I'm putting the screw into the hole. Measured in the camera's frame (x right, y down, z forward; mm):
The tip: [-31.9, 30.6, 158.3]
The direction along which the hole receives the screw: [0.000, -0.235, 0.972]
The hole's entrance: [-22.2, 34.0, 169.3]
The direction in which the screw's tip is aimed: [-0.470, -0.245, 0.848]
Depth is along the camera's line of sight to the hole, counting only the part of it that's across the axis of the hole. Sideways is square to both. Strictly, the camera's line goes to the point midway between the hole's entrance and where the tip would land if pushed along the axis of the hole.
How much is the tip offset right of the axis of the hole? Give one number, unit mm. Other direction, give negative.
-11.2

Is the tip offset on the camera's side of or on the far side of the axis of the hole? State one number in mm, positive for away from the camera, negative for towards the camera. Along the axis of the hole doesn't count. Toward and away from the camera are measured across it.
-2.0

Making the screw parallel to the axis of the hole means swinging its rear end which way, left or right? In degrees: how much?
27° left
